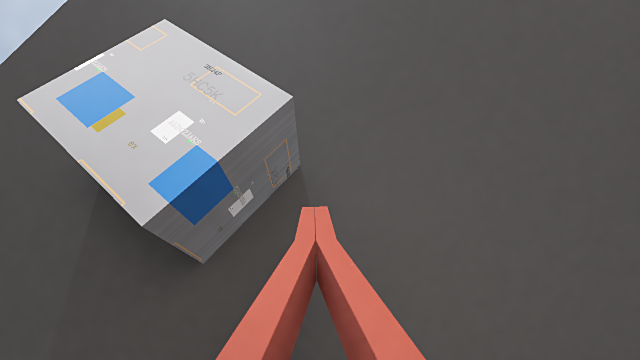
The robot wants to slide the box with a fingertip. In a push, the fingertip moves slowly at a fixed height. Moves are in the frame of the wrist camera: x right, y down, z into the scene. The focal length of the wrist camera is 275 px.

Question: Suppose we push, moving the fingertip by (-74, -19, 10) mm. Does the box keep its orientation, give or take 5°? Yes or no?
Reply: No

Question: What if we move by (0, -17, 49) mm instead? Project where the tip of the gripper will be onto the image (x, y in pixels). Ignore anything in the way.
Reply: (316, 186)

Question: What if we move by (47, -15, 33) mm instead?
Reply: (393, 191)

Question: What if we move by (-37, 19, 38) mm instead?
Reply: (256, 245)

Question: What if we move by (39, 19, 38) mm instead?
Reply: (378, 244)

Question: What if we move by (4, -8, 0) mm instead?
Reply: (323, 208)

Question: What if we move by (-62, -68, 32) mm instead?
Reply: (212, 101)

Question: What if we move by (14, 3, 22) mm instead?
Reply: (340, 224)

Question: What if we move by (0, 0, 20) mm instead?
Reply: (315, 218)
